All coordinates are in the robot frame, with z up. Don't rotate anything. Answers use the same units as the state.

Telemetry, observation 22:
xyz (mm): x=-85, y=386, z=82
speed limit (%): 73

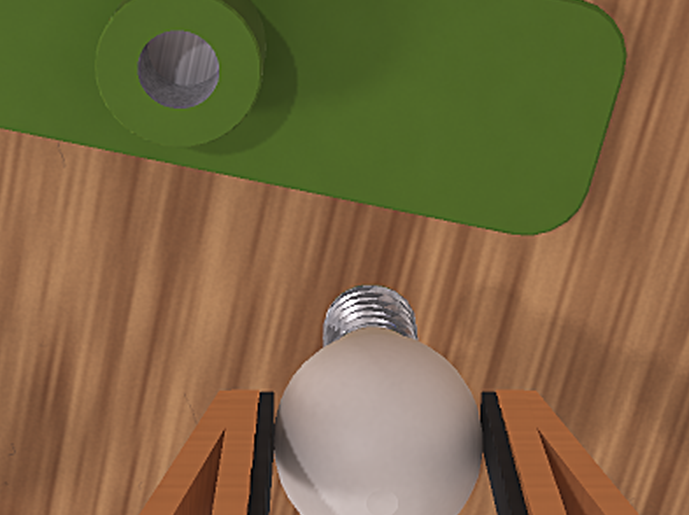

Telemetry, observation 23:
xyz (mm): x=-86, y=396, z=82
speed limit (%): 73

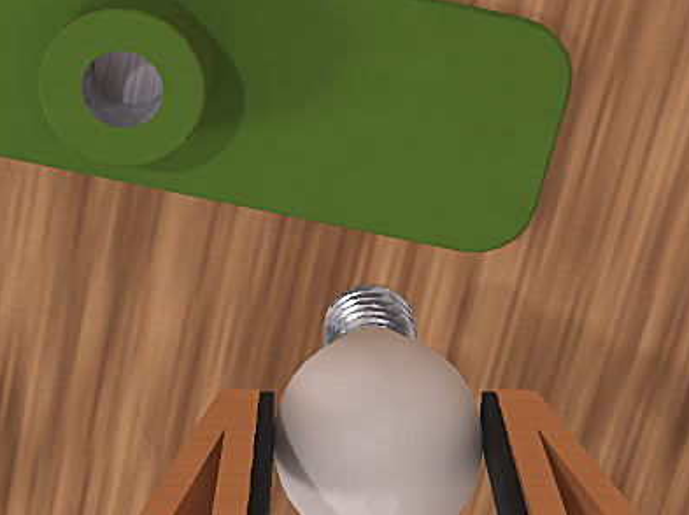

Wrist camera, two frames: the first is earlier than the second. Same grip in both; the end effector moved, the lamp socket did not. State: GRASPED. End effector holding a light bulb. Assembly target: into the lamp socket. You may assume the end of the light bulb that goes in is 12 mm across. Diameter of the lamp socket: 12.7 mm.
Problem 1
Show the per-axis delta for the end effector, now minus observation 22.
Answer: x=-1, y=10, z=0
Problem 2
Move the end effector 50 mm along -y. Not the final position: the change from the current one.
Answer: x=0, y=-50, z=0
